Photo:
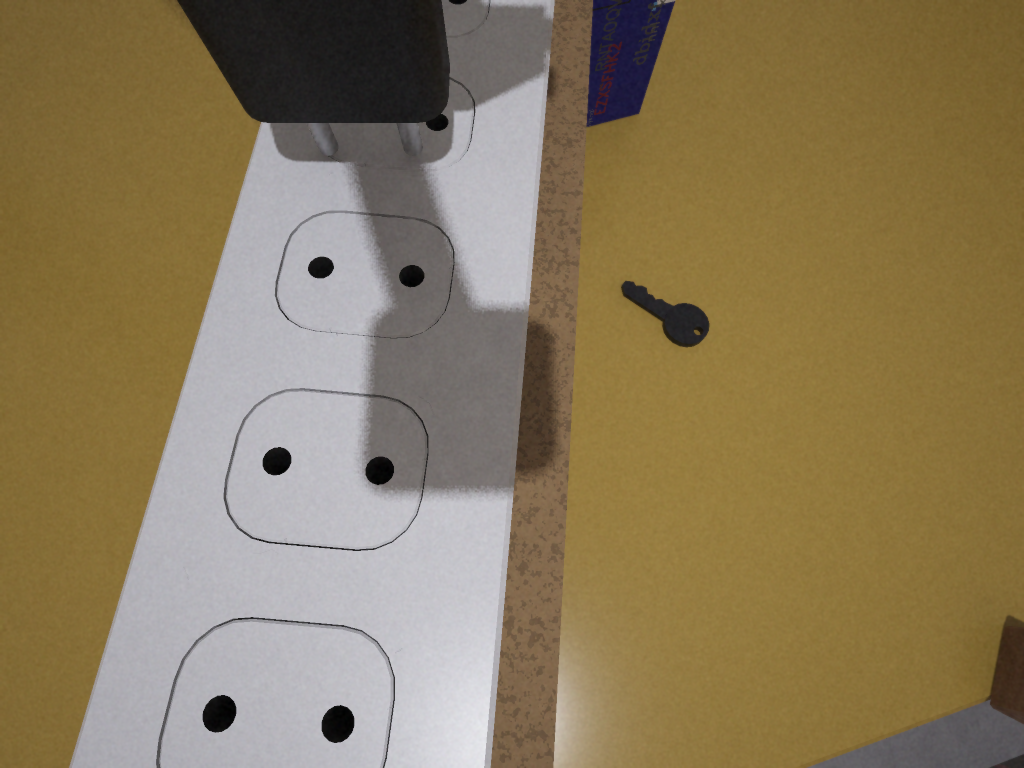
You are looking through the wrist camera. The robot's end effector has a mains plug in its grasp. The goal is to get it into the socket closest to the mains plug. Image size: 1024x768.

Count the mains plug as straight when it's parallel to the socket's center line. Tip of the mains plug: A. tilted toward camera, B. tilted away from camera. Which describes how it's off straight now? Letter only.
B
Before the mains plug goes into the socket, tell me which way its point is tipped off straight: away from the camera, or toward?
Away
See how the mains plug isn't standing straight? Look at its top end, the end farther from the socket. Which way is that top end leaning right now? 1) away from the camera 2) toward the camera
2
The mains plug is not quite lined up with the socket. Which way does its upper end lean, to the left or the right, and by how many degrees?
To the left, 3°
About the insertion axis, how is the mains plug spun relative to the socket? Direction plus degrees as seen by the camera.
CCW 5°
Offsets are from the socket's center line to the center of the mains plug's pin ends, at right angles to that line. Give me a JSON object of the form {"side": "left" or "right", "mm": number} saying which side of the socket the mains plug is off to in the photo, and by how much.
{"side": "left", "mm": 7.2}
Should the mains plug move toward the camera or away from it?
away
